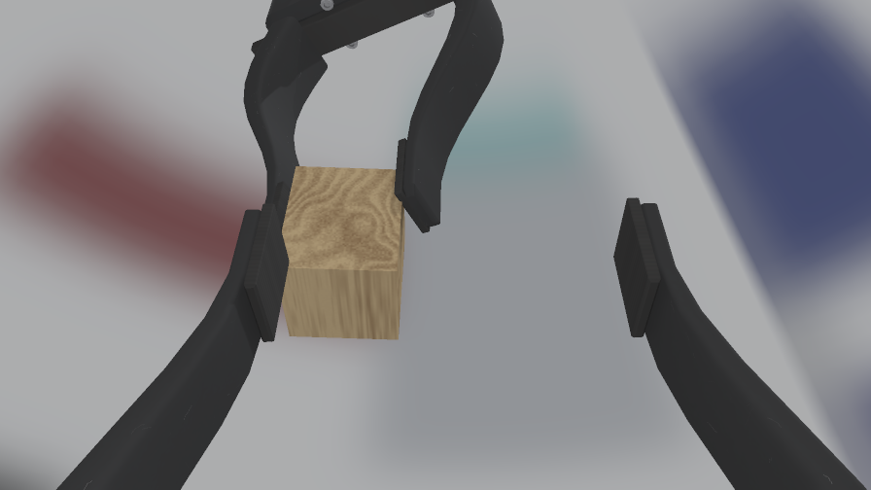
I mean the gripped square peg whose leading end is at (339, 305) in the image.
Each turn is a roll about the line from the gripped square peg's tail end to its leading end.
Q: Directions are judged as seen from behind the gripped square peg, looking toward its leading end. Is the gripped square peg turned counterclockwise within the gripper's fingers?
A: Yes

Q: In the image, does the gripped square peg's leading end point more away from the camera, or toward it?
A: Toward

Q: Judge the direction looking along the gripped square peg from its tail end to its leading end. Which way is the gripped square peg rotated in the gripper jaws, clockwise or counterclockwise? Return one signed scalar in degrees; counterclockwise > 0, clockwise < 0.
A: 27

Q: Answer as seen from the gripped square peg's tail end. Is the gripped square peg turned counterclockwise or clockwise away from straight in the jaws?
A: Counterclockwise
